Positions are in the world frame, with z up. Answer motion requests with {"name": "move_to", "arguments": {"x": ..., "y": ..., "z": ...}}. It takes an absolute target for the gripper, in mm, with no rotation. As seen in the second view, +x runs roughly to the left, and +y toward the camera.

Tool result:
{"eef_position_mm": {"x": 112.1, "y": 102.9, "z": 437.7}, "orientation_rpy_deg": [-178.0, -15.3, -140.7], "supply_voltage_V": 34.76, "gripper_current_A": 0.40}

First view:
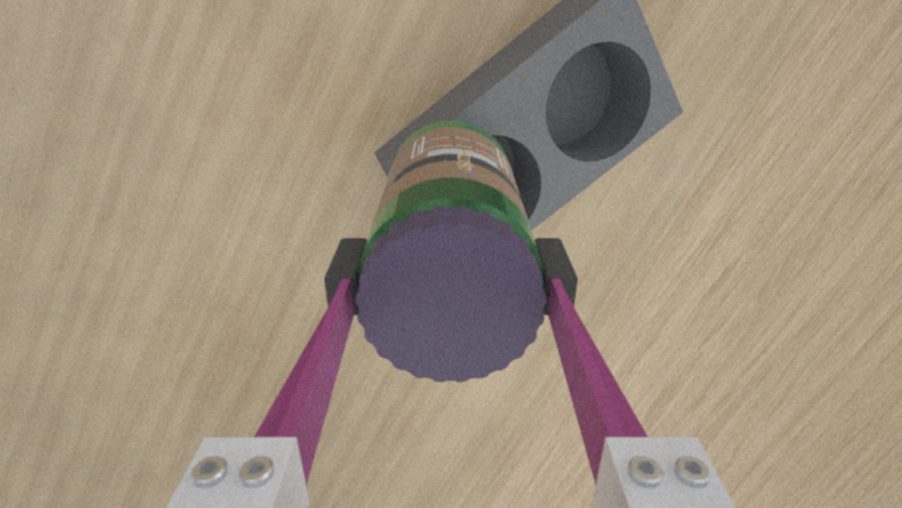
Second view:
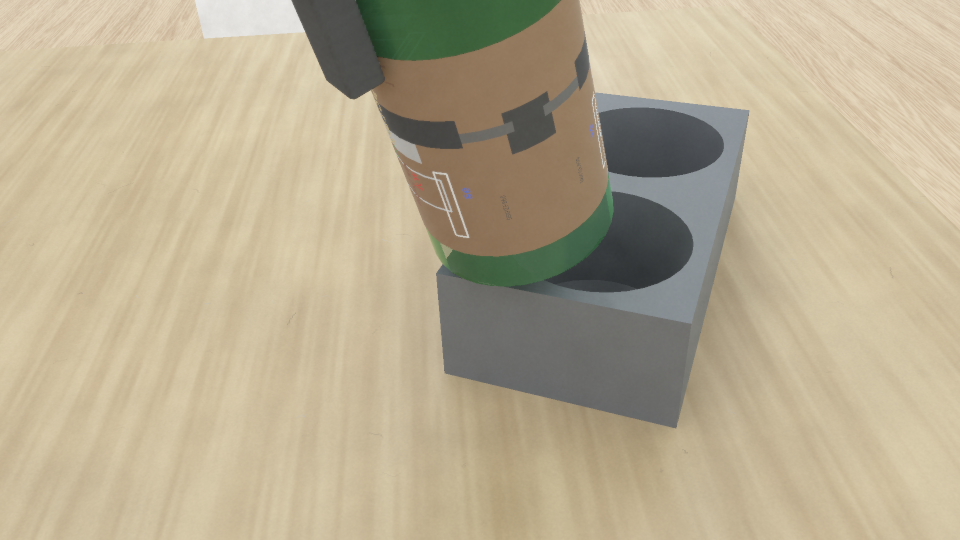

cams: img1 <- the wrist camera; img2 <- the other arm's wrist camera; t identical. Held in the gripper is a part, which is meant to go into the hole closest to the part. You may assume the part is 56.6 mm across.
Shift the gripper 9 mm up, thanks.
{"name": "move_to", "arguments": {"x": 112.1, "y": 102.9, "z": 446.7}}

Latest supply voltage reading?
34.76 V
